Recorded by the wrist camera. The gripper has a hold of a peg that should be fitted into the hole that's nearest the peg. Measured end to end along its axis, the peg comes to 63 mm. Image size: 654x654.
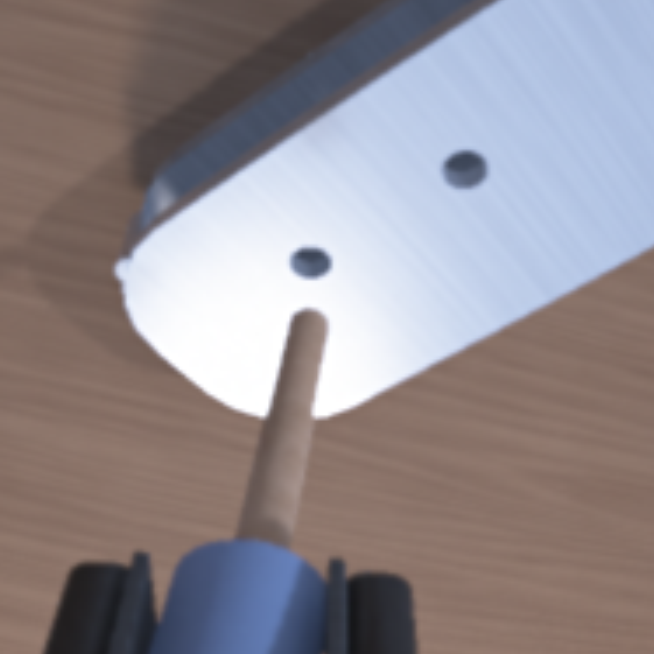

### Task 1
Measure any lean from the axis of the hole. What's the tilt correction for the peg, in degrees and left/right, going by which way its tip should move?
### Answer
6° left
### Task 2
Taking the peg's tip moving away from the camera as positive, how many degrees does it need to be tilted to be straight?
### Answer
-8°
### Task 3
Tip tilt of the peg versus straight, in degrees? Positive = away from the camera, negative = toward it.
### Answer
+8°
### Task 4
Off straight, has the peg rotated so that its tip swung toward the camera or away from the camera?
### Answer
Away from the camera
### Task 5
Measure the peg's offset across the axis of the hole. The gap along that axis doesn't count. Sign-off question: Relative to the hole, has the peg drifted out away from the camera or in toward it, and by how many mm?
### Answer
In toward the camera, 8.8 mm
